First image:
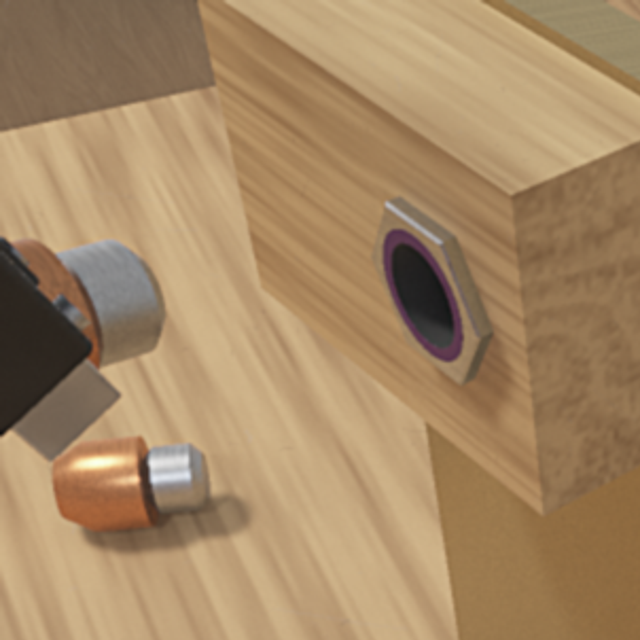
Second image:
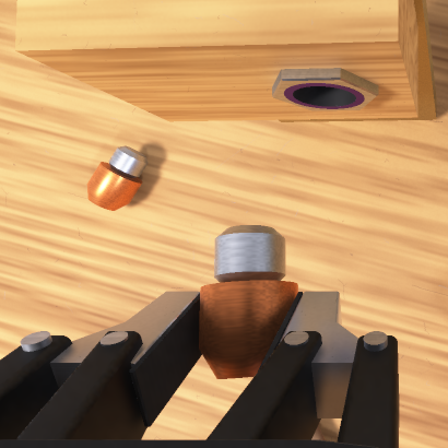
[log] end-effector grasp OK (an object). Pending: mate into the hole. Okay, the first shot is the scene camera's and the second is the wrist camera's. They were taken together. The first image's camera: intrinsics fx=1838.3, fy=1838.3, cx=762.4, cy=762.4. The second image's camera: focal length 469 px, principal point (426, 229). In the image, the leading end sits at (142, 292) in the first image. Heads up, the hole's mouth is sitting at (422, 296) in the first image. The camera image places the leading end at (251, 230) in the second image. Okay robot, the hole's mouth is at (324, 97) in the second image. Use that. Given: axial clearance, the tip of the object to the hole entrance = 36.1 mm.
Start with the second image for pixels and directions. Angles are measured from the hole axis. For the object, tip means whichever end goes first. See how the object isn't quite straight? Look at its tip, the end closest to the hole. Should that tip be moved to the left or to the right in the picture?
Right

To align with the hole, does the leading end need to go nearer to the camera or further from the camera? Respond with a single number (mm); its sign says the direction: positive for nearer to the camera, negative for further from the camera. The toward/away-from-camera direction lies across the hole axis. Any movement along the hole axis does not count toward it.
-2.2

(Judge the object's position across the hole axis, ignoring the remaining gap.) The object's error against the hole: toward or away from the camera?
Toward

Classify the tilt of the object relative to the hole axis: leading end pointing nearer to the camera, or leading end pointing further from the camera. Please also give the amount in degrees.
further, 11 deg

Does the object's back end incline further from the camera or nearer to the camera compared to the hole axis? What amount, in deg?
nearer, 11 deg

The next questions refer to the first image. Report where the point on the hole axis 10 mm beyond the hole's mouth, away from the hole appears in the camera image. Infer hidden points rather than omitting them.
(366, 321)

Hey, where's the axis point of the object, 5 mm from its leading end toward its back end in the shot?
(111, 301)

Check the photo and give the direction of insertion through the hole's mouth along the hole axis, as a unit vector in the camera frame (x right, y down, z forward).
[0.75, -0.48, 0.45]

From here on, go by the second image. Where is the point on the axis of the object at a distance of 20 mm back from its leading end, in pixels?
(250, 311)

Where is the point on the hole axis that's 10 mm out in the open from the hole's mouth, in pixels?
(324, 133)

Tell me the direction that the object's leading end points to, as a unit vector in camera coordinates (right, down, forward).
[-0.08, -0.97, 0.22]

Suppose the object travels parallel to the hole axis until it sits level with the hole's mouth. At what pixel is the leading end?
(253, 87)

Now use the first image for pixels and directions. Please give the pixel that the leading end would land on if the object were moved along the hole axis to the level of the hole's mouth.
(355, 205)

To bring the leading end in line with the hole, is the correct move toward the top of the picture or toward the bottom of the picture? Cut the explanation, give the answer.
down
